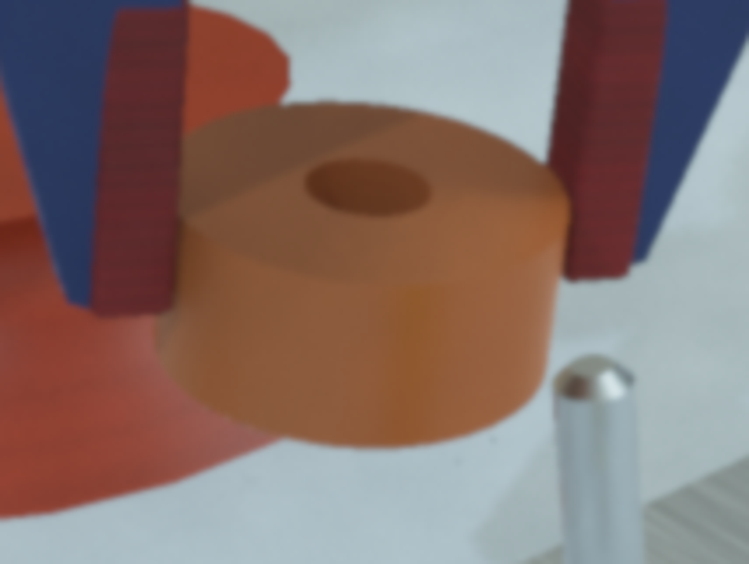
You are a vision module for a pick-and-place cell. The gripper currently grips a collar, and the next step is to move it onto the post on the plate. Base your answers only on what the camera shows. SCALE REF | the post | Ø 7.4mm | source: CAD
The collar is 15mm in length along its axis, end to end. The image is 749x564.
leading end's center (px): [353, 346]
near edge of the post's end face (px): [593, 376]

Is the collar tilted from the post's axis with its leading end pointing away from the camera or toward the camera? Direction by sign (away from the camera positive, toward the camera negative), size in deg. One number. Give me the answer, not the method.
3

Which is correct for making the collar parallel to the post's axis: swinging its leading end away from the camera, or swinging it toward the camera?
toward
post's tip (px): [591, 365]
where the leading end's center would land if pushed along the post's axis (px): [361, 416]
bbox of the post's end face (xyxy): [568, 354, 615, 376]
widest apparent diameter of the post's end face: 47 px
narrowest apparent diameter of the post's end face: 22 px
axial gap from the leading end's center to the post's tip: 6.8 mm
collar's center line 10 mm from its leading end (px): [363, 241]
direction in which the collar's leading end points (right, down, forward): [-0.16, 0.87, 0.46]

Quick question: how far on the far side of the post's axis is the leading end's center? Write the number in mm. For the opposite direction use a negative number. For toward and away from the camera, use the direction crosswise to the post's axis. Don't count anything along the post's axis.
-5.5

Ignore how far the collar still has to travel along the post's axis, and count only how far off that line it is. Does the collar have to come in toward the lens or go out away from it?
out
